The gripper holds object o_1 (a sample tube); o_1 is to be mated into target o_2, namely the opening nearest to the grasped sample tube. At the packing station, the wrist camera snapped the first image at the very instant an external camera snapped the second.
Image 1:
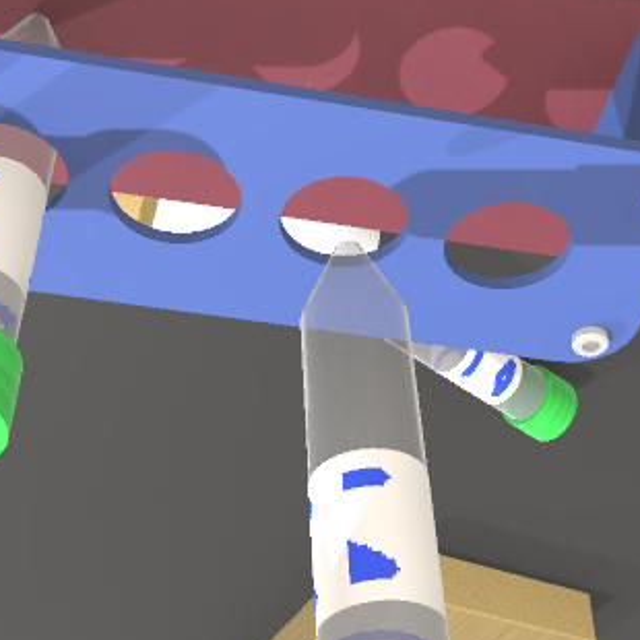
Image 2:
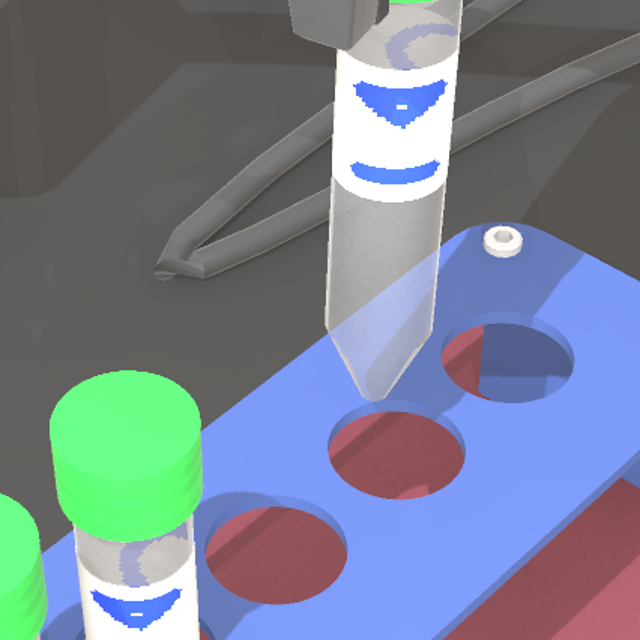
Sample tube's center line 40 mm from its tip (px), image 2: (394, 90)
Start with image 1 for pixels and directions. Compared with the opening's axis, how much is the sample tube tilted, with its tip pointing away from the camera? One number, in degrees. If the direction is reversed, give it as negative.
0
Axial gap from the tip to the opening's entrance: 7.0 mm
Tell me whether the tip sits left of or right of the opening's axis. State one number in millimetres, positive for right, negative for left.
0.3
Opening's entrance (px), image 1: (344, 223)
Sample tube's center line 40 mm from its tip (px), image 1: (376, 570)
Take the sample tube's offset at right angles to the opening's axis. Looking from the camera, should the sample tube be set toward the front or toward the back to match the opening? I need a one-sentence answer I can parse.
It should be set toward the back.
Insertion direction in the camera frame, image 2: [0.07, 0.72, 0.69]
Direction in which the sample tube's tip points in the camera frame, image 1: [-0.06, -0.69, 0.72]
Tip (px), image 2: (373, 392)
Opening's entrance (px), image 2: (396, 448)
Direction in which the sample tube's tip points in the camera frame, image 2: [0.04, 0.76, 0.65]
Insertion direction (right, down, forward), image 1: [0.00, -0.70, 0.72]
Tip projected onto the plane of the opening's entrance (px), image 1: (347, 204)
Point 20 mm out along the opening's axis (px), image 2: (402, 319)
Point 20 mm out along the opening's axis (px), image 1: (345, 358)
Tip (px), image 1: (347, 248)
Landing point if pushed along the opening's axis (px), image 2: (372, 436)
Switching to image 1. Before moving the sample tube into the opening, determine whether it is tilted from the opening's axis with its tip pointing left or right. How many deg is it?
Left, 3°
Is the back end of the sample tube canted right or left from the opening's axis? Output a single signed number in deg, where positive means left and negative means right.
-3
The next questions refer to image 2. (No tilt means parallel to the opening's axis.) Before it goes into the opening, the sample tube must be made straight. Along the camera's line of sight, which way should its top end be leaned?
Toward the camera
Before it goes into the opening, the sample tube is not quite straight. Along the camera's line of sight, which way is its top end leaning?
Away from the camera
